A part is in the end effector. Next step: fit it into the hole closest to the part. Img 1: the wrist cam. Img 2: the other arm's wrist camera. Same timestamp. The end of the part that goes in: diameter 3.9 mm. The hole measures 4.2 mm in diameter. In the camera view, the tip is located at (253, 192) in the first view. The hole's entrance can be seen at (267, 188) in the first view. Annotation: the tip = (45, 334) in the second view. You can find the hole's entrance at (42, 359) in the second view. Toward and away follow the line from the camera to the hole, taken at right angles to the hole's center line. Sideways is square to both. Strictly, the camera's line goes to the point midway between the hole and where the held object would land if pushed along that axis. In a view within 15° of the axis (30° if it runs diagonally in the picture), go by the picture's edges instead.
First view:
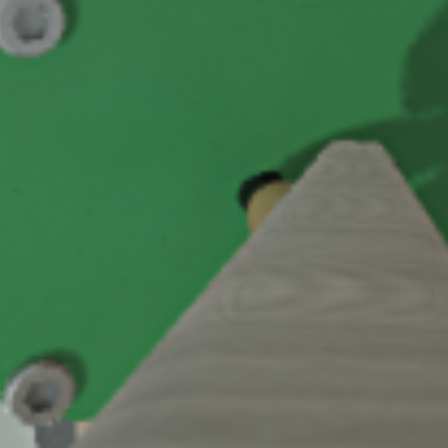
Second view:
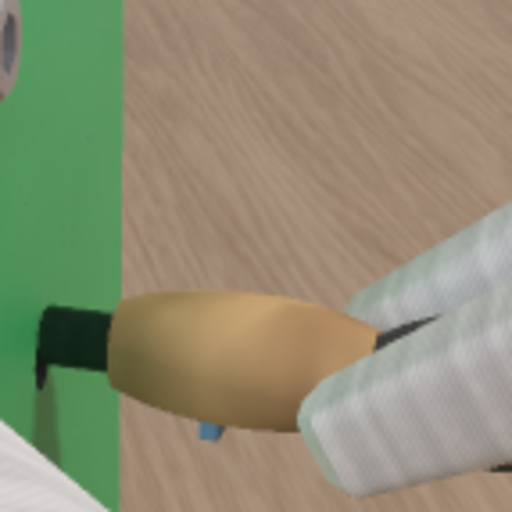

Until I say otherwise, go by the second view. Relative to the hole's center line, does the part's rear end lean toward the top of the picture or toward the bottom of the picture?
down

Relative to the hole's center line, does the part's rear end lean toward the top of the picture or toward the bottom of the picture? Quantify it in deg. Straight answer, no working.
2 degrees down

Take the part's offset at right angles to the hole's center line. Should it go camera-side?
No.

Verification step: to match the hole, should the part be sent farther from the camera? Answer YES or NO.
YES

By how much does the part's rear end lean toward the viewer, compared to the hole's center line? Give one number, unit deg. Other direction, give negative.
2

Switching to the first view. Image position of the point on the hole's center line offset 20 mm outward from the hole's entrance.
(356, 254)

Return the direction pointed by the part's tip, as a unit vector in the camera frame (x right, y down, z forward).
[-0.51, -0.24, 0.82]

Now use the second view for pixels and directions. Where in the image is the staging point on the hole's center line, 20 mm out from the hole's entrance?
(354, 390)

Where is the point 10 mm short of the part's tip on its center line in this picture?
(196, 353)

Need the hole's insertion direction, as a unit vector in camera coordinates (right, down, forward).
[-0.93, -0.05, 0.37]

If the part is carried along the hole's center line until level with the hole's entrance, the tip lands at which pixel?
(41, 334)

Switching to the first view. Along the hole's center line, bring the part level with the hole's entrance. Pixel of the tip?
(252, 192)
